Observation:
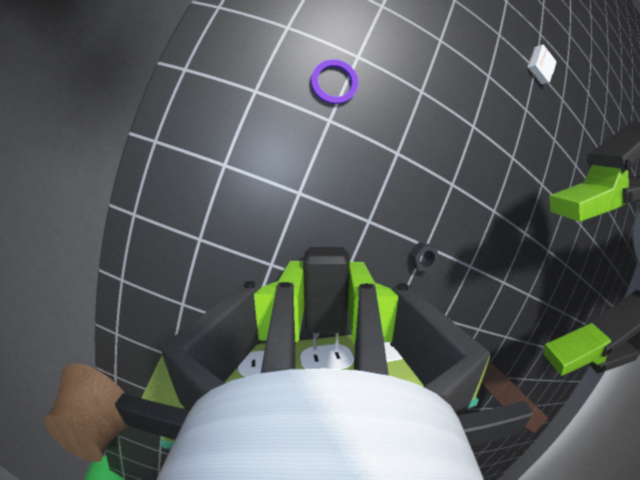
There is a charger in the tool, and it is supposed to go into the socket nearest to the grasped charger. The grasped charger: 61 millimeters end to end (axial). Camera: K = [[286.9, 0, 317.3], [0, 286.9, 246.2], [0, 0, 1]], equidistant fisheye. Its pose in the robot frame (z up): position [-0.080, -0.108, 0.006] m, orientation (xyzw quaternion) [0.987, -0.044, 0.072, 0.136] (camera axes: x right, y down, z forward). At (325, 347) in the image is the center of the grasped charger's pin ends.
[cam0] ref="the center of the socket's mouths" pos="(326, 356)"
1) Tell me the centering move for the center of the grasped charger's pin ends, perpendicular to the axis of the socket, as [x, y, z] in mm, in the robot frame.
[-0.4, 0.0, 4.8]

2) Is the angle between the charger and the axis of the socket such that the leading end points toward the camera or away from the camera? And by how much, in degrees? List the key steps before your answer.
If it were straight, the charger would be seen about 54° from end-on
It's seen about 50° from end-on
Its back end leans 54 - 50 = 4° toward the camera, so its leading end points away from the camera
=> Away, 4°

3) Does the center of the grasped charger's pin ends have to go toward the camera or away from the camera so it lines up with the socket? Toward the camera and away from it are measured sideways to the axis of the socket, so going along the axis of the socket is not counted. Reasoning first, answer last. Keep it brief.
Leading end at (325, 347), socket at (326, 356)
Gap along the axis ≈ 3.8 mm
Pushed straight in, it lands at (326, 352)
Its miss has a component of 4.8 px away from the camera
Scale that way ≈ 1.0 px/mm
Offset = 4.8 / 1.0 = 4.8 mm
=> Toward

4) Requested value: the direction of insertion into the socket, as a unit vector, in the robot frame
[-0.04, -1.00, 0.00]

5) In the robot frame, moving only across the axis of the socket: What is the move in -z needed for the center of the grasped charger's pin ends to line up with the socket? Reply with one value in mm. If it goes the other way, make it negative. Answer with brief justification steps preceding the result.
Move right ≈ 0.5 mm, along [0.98, -0.04, 0.17]
Move away from the camera ≈ -4.7 mm, along [0.17, -0.01, -0.99]
z: 0.5 × 0.17 + -4.7 × -0.99 = 4.7 mm
=> -4.7

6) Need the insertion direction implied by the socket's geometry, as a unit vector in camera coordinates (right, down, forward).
[0.03, 0.96, 0.27]

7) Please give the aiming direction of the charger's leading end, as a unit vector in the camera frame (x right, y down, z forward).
[0.01, 0.94, 0.35]

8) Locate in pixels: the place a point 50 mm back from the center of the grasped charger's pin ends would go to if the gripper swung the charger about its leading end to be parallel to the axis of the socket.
(324, 268)
